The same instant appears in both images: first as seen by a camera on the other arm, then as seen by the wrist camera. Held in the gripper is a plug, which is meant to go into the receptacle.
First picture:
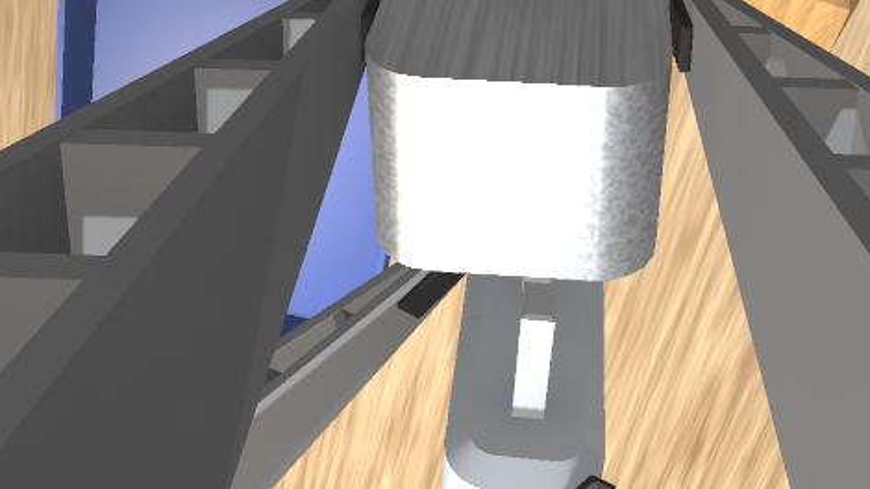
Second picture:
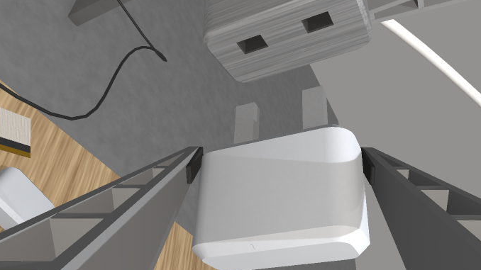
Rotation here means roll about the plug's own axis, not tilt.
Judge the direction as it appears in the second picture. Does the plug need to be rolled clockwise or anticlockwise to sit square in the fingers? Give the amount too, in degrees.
clockwise, 22.1°
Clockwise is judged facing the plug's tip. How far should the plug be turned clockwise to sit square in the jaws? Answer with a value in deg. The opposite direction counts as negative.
-22.1
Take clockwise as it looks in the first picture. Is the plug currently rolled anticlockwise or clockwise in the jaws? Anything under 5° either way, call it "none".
clockwise
